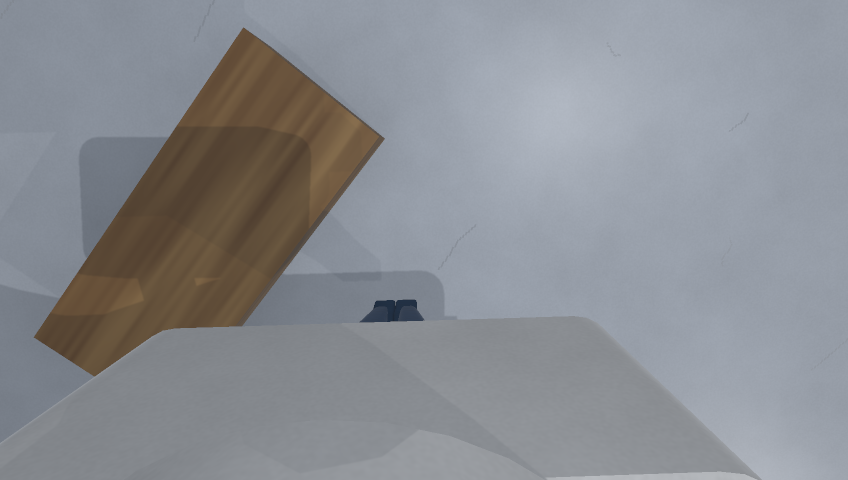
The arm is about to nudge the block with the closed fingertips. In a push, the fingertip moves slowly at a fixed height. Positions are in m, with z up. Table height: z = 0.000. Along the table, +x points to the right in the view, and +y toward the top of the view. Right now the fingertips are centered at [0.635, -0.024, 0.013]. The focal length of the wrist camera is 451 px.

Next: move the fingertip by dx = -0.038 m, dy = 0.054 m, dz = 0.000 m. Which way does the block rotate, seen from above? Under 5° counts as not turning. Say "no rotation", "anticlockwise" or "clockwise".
anticlockwise

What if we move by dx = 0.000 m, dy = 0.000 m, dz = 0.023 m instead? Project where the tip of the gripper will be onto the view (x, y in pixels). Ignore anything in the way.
[393, 333]

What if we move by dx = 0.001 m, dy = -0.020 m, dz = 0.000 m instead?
[400, 358]

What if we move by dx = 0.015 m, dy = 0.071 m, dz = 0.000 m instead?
[434, 121]

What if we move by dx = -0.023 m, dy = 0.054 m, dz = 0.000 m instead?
[330, 169]

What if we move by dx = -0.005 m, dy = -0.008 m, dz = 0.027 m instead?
[378, 360]
